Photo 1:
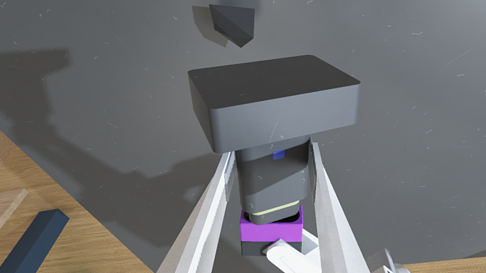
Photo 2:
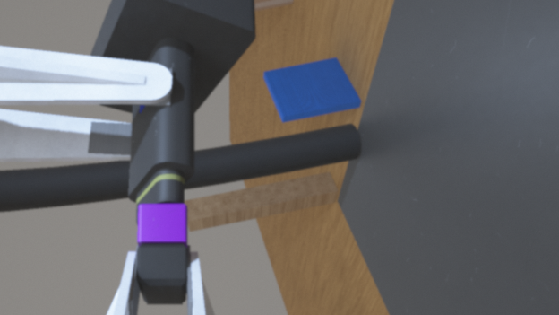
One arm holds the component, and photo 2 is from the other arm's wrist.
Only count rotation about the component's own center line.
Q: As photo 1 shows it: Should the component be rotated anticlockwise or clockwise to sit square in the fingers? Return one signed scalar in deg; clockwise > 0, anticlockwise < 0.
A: +24

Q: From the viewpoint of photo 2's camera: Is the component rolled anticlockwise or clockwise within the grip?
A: clockwise

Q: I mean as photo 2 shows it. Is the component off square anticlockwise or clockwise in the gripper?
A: clockwise

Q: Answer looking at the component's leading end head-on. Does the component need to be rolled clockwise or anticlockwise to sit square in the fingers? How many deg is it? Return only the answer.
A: anticlockwise, 24°
